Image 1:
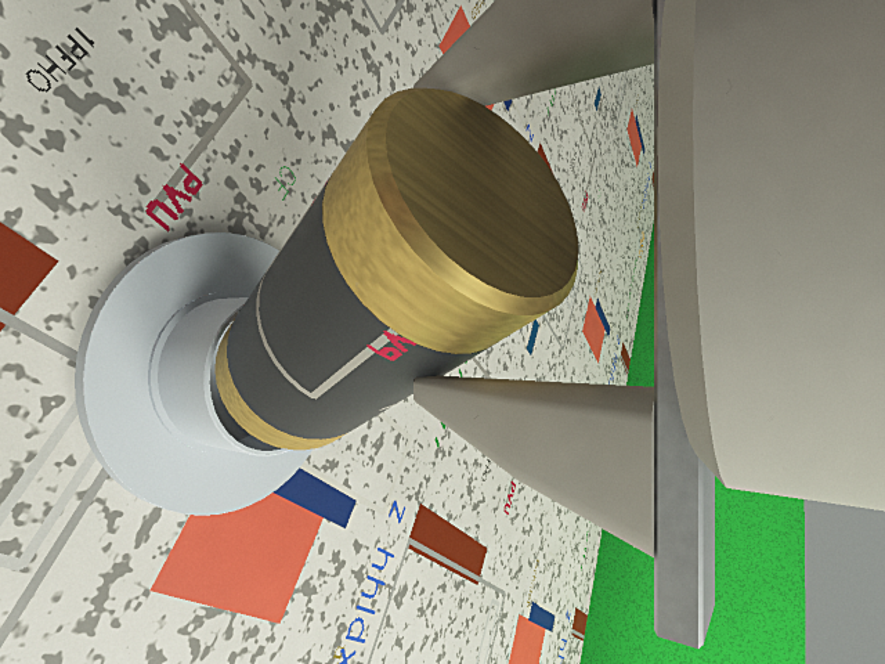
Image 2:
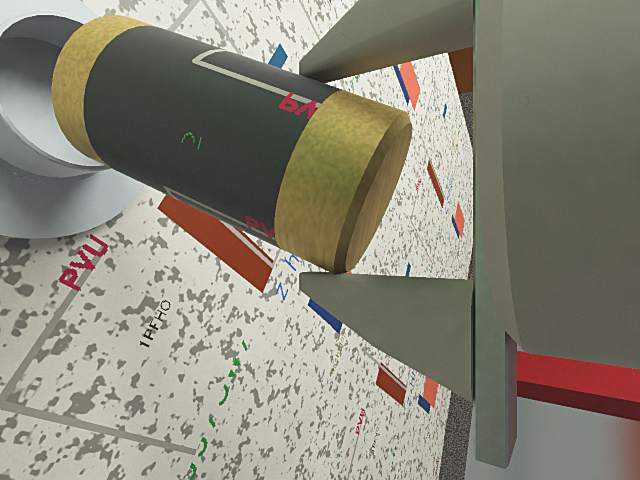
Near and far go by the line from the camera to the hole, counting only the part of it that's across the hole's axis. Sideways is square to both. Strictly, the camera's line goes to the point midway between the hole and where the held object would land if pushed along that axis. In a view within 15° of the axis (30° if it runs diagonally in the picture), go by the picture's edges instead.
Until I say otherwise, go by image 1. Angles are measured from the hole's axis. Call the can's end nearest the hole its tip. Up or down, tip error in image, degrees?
Down 21.4°
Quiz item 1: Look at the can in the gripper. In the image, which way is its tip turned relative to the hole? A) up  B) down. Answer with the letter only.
B
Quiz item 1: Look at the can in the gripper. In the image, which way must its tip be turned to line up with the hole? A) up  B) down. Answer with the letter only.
A
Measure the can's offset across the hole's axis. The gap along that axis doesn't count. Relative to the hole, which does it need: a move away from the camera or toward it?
away
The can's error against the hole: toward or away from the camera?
Toward
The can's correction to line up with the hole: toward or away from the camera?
Away
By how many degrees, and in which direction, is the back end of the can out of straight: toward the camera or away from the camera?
20.9°, toward the camera
